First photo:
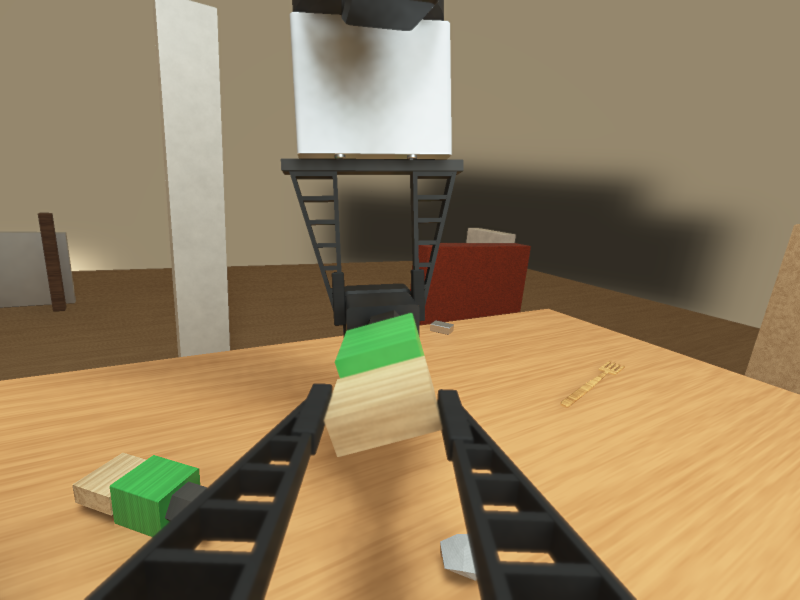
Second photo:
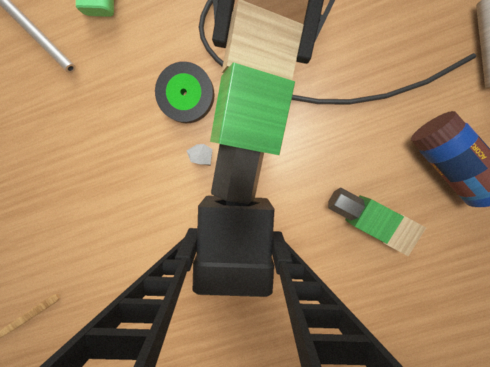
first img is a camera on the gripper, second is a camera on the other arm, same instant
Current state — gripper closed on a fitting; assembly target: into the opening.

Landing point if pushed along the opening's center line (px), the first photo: (387, 330)
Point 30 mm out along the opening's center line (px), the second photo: (239, 142)
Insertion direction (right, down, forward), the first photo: [-0.16, -0.25, 0.95]
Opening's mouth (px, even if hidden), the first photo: (383, 337)
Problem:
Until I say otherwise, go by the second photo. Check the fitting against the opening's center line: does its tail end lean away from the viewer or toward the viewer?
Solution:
Toward
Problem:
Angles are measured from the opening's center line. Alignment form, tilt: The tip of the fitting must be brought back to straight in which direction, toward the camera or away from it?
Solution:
The tip must be brought back 2° toward the camera.
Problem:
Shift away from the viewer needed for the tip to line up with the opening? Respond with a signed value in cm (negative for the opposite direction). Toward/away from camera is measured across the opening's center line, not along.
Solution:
0.4
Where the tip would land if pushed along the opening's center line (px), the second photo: (232, 203)
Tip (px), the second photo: (233, 197)
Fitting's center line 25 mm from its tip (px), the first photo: (387, 350)
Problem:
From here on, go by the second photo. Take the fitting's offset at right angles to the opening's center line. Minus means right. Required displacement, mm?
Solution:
-2 mm
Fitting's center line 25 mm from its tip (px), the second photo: (242, 147)
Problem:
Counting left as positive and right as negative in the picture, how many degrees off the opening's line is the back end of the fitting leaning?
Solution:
-8°
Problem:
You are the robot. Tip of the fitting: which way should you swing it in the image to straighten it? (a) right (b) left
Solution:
a
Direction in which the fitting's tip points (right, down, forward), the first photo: [-0.01, -0.23, 0.97]
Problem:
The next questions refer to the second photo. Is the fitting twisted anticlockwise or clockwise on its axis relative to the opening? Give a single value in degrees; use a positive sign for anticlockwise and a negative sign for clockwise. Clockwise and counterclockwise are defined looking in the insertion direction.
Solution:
15
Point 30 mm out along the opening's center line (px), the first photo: (392, 362)
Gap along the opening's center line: 0.3 cm
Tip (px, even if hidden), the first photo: (388, 332)
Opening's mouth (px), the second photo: (236, 201)
